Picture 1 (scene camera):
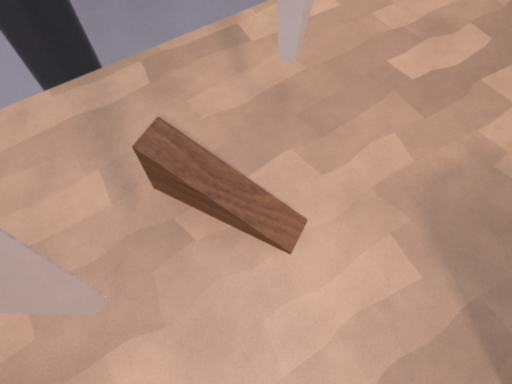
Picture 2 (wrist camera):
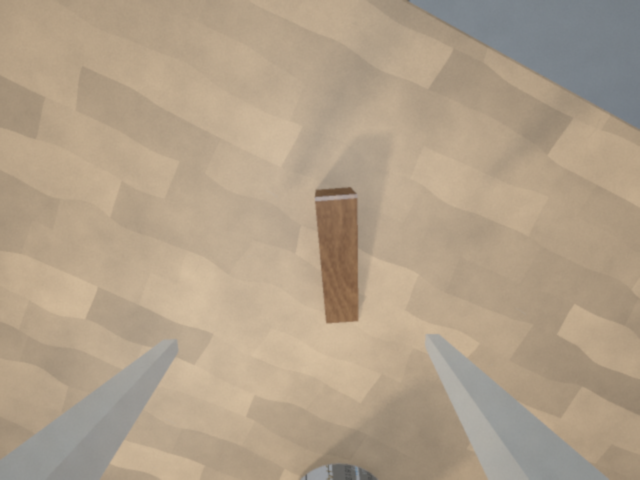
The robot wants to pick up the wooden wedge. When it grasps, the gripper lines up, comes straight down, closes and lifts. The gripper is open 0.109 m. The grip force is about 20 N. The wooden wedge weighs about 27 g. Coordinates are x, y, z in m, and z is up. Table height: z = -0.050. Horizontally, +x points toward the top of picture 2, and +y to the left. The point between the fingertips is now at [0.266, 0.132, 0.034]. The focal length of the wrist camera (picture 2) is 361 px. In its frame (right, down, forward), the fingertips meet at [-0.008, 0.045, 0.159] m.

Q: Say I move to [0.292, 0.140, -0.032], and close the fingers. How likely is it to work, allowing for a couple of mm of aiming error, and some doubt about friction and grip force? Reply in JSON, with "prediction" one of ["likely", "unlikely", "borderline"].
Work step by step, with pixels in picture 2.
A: Open fingertips: [202, 249] and [383, 245]
Their height above the table: 0.018 m
Way in: clear.
The fingers overlap it by 0.012 m from their tips.
Width at the pads: 0.022 m
Once gripped, the pads press on it head-on.
Weight: about 27 g
Center of mass: [337, 243], 0.001 m horizontally from the middle of where it's gripped
The pads can hold that.
Answer: {"prediction": "likely"}
